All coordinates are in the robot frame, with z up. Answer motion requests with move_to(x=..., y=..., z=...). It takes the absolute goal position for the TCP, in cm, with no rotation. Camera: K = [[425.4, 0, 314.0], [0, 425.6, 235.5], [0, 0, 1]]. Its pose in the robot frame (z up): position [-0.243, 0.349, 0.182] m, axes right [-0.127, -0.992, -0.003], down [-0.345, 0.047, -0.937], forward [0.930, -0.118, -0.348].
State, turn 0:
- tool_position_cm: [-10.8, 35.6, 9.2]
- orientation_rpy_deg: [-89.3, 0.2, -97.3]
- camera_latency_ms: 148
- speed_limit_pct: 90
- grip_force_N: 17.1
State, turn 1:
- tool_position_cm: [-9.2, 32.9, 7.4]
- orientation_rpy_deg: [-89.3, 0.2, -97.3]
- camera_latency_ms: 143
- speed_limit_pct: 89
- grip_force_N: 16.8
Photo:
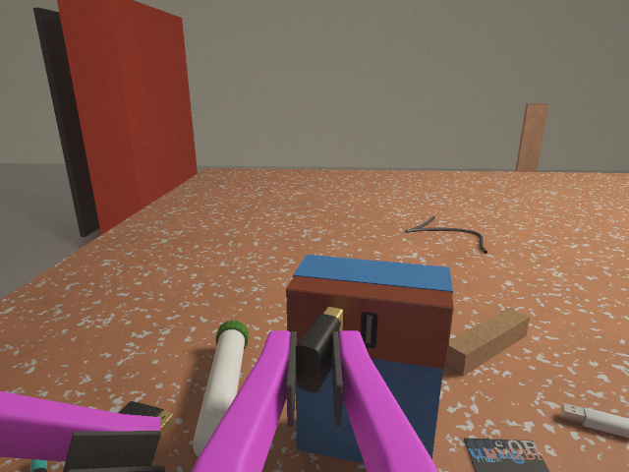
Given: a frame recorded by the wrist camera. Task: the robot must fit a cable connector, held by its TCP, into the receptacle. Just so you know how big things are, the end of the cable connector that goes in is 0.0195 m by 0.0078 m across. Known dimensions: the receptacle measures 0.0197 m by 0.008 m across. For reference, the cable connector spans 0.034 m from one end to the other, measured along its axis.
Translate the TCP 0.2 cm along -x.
move_to(x=-9.4, y=32.9, z=7.4)
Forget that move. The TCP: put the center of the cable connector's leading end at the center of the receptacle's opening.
move_to(x=-9.1, y=31.2, z=6.9)
